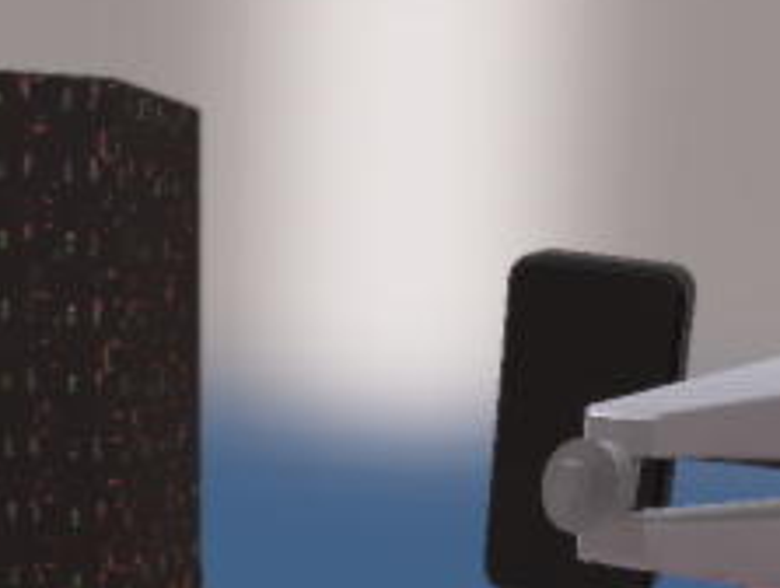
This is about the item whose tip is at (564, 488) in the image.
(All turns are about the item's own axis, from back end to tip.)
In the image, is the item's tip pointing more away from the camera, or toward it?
Toward

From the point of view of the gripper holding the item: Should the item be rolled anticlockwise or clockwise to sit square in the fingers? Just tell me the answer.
Clockwise

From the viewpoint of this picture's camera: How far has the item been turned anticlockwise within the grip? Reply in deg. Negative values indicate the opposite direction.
-6
